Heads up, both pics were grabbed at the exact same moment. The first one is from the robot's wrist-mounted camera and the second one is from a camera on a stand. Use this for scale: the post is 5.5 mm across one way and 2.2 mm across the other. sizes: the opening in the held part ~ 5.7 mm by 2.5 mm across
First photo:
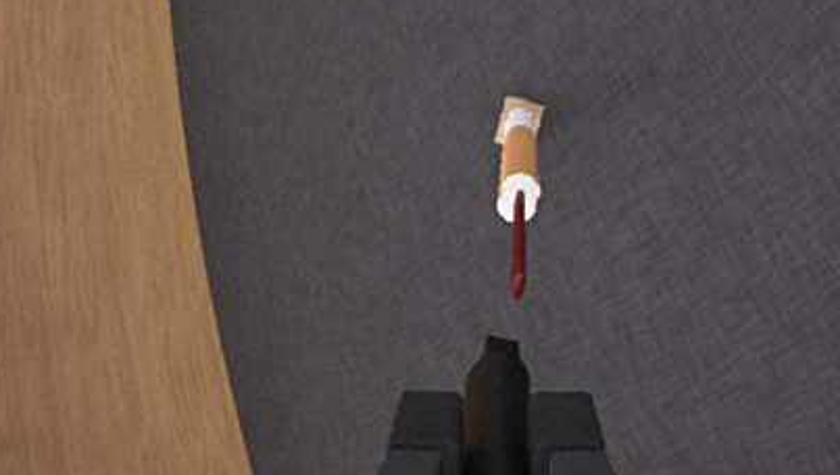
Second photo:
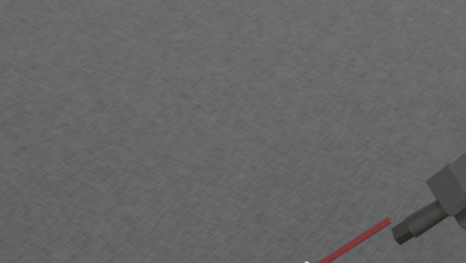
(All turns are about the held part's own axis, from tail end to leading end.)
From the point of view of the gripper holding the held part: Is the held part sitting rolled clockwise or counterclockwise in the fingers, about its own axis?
clockwise
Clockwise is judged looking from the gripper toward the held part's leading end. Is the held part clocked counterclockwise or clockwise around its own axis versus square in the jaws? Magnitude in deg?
12 deg clockwise
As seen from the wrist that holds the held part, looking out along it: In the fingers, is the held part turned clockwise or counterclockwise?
clockwise
